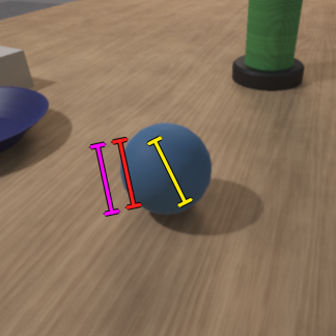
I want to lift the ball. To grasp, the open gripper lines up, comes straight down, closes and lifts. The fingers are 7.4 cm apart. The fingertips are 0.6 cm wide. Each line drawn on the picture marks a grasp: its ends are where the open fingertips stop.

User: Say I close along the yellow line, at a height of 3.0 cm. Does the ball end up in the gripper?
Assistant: Yes
